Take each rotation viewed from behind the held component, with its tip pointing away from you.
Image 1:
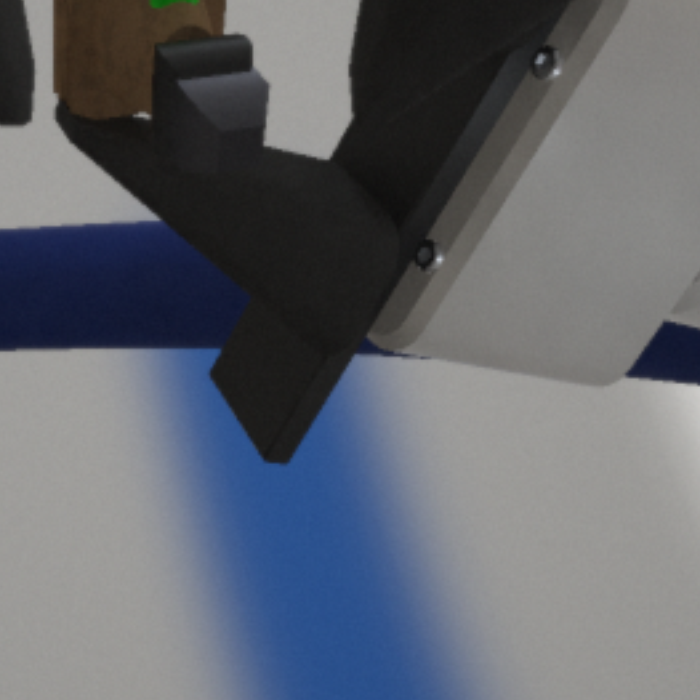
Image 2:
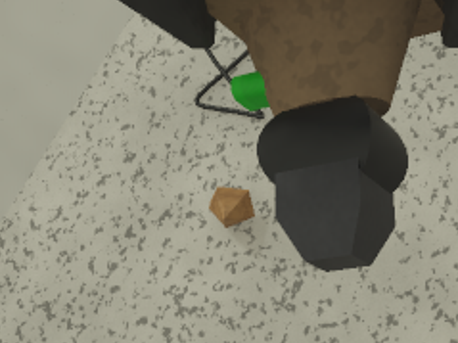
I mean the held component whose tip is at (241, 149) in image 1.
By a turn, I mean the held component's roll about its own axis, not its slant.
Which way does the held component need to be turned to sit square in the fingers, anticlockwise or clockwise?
Anticlockwise

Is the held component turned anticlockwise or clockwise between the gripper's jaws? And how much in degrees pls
Clockwise, 25°
